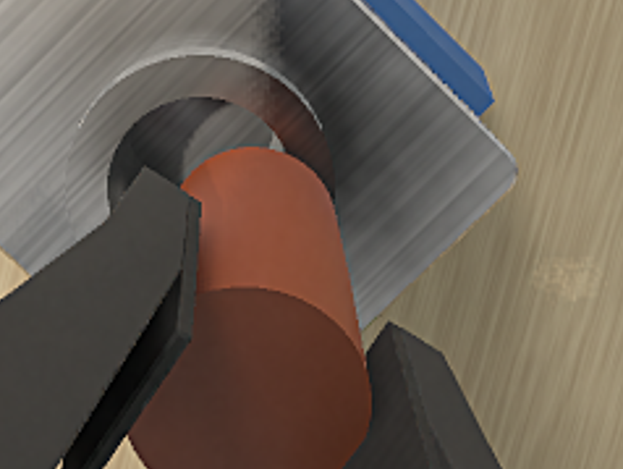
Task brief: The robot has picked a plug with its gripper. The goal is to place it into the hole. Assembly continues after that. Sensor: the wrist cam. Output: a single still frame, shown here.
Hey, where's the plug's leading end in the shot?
(253, 225)

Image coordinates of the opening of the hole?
(200, 188)

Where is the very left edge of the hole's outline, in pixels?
(107, 194)

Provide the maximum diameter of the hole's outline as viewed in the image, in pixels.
186 px

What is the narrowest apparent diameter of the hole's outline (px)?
180 px

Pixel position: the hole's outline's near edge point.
(194, 97)

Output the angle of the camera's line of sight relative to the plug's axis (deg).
23.5 degrees

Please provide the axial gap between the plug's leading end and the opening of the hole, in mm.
2.4 mm

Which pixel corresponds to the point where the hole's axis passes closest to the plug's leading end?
(200, 194)

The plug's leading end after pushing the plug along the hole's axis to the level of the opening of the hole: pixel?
(252, 218)

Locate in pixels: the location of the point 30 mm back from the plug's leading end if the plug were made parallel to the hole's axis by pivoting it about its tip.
(266, 330)

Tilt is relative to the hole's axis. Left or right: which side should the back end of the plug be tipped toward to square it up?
Right

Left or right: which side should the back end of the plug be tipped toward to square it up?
Right

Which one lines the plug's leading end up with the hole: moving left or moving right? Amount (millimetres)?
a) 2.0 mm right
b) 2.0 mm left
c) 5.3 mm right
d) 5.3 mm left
d

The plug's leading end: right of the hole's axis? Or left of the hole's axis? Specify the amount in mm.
Right, 5.3 mm

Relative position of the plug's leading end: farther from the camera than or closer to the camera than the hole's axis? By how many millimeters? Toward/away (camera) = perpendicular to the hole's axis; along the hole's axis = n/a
Farther, 3.6 mm

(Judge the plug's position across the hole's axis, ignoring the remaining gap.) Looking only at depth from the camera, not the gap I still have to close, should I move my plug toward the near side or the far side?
Toward the near side.

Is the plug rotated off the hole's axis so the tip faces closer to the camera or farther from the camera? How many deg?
Closer, 6.8 degrees

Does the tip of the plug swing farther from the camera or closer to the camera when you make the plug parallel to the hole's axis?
Farther
